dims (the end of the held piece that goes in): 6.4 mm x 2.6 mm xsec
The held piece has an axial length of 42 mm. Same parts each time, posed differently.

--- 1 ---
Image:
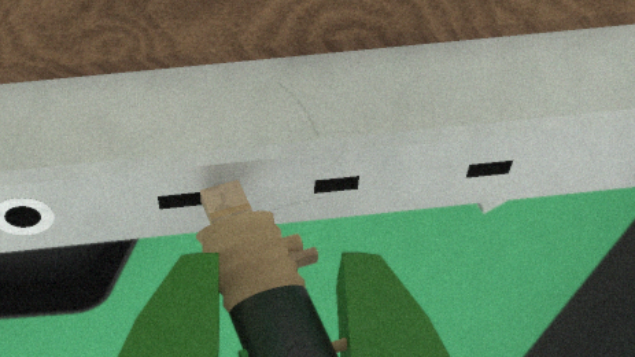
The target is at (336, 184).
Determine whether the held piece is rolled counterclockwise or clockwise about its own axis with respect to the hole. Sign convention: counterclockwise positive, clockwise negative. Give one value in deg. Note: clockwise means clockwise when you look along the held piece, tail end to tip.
-1

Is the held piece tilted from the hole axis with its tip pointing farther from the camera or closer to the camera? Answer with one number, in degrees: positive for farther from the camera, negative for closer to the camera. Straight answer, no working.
0

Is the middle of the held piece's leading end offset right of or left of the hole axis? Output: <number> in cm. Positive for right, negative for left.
-1.9

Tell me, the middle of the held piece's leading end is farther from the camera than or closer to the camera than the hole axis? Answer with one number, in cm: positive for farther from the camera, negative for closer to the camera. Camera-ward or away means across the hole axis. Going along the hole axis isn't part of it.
-0.5

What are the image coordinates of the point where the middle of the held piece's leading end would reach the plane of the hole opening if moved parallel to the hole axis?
(218, 185)

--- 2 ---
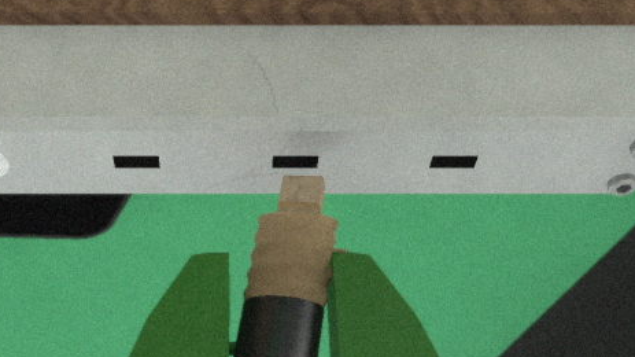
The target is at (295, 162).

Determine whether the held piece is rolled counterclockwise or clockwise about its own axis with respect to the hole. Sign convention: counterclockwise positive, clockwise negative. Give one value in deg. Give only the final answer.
12

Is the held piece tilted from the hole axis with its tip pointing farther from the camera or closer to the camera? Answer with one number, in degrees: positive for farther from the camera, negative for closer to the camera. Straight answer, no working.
1

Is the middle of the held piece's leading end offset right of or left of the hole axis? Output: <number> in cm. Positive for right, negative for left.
0.1

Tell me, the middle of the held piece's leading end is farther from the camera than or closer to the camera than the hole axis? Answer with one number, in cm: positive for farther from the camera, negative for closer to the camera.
0.0

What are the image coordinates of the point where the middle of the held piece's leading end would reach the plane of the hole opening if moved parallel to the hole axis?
(303, 160)

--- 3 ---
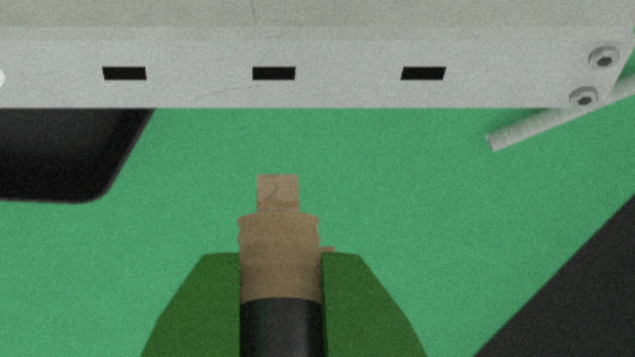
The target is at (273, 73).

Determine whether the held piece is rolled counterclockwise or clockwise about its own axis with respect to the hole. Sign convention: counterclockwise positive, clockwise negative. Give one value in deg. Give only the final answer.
0

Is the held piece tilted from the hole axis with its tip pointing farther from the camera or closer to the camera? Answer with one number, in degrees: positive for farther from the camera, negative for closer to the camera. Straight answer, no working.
0

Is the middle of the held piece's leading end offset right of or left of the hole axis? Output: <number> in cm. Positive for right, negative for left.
0.0

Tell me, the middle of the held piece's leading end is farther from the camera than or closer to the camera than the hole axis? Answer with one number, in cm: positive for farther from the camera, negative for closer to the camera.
0.0

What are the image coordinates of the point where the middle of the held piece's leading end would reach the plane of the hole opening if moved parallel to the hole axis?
(273, 73)

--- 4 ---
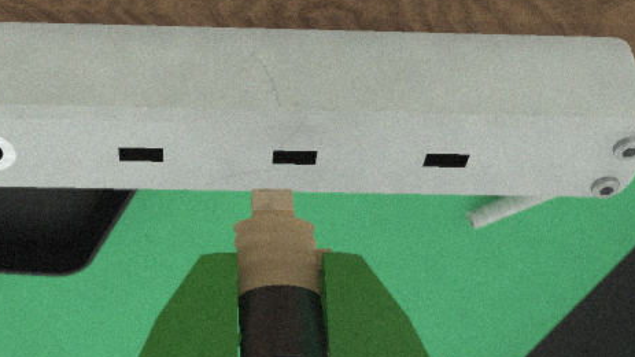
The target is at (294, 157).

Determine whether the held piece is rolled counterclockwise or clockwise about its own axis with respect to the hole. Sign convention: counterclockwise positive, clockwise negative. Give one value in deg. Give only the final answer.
0

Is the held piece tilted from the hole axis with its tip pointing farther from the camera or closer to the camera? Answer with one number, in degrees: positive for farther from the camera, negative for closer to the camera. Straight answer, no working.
10

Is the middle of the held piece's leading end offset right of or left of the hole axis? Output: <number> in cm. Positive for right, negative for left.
-0.4

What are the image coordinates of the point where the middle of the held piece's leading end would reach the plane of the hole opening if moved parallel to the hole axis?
(269, 157)
